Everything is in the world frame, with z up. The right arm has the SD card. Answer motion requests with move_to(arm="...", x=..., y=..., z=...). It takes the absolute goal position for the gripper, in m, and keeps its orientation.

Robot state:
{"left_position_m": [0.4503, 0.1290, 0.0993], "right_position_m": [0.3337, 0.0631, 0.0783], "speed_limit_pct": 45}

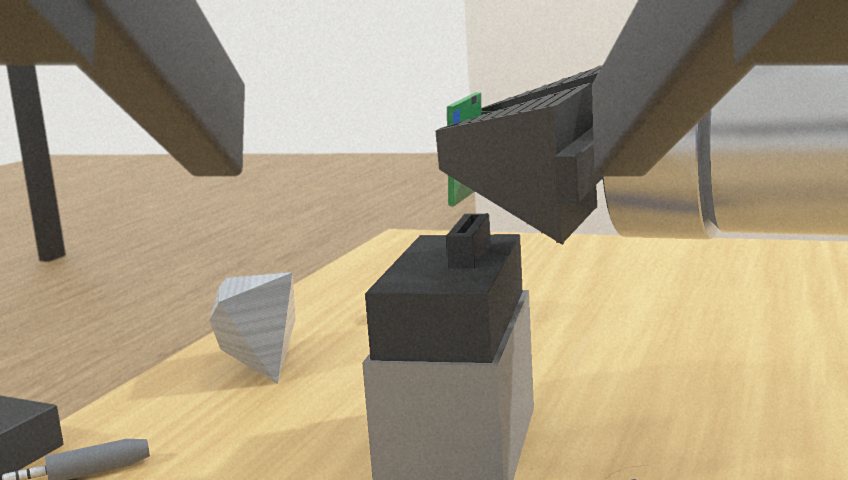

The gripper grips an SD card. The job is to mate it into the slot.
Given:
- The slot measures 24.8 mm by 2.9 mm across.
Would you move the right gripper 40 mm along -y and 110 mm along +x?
move_to(arm="right", x=0.4437, y=0.0231, z=0.0783)
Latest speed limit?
45%
